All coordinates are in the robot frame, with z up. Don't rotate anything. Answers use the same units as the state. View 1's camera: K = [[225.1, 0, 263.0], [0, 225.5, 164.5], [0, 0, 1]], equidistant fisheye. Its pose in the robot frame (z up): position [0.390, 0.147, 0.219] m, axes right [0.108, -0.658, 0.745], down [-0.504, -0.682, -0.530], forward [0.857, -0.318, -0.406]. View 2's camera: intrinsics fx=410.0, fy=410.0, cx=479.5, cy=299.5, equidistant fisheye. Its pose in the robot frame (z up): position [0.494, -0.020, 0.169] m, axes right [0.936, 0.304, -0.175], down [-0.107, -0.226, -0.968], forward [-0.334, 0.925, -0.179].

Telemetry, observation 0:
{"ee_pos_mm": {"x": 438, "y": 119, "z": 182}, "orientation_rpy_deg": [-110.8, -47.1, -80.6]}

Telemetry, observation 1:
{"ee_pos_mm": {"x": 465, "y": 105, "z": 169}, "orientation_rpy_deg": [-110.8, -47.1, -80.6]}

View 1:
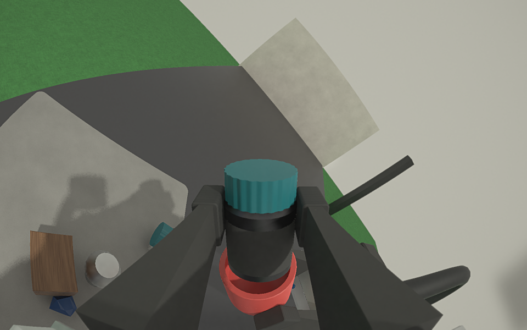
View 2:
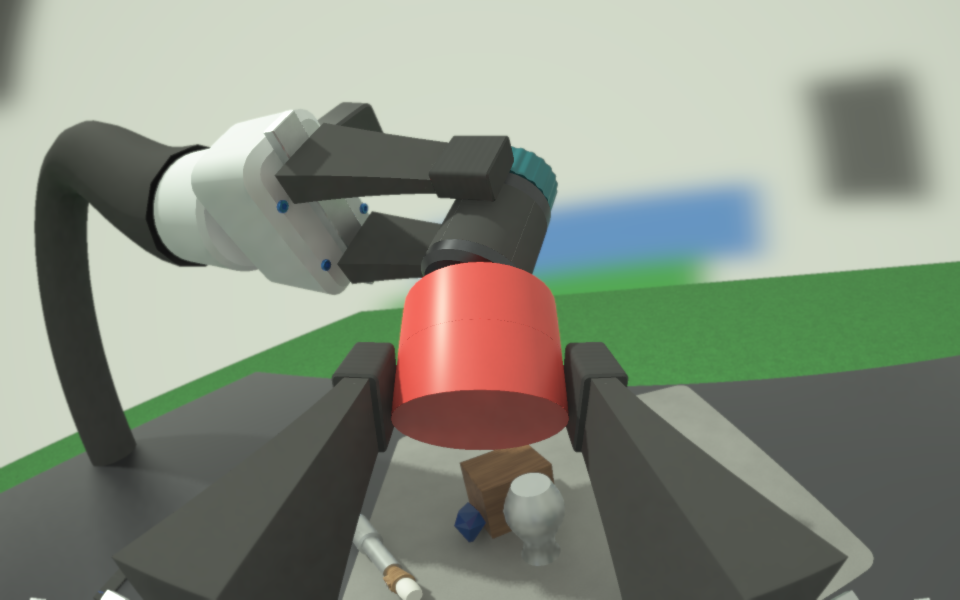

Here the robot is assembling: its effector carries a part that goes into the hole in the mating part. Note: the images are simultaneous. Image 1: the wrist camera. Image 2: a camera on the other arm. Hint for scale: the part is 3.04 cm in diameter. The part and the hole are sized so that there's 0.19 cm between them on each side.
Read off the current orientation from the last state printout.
[-110.8, -47.1, -80.6]
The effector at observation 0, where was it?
{"x": 438, "y": 119, "z": 182}
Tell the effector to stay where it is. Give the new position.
{"x": 465, "y": 105, "z": 169}
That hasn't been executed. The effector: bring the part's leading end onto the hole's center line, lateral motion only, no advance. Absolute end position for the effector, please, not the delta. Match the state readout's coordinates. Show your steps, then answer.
Now at {"x": 465, "y": 105, "z": 169}
Move by {"x": 3, "y": 1, "z": -1}
x: 465 + 3 = 468
y: 105 + 1 = 106
z: 169 - 1 = 168
Final answer: {"x": 468, "y": 106, "z": 168}
